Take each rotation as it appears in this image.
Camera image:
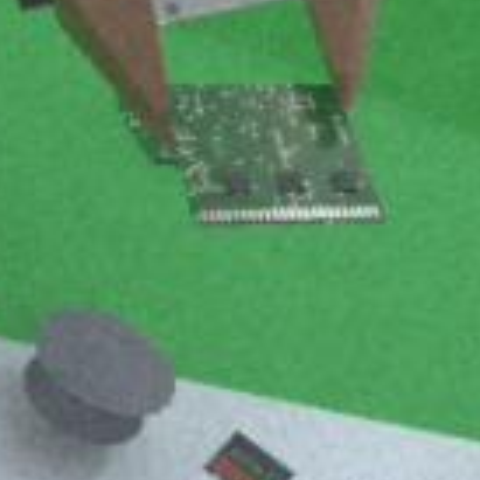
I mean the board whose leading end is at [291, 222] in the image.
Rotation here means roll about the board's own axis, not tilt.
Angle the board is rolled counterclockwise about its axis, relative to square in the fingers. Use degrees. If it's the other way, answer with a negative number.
-16
